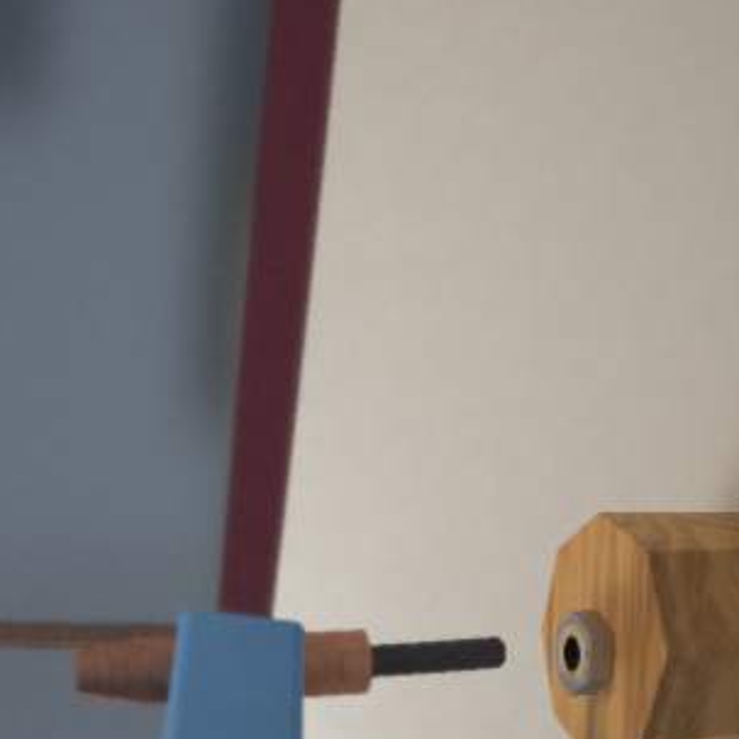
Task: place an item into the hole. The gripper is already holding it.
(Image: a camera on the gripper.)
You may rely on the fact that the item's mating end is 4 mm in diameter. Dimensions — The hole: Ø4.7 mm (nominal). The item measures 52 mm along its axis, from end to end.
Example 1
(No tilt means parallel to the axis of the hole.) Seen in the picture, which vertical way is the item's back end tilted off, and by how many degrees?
Down, 2°

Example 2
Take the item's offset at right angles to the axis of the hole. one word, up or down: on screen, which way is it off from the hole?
up

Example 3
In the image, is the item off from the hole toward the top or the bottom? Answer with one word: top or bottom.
top

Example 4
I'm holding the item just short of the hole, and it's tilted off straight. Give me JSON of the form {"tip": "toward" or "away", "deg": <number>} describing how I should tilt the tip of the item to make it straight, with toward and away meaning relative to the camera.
{"tip": "away", "deg": 2}

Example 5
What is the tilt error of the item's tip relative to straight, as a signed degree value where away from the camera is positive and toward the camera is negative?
-2°

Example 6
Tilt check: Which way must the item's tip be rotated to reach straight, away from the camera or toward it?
The tip must be rotated 2° away from the camera.
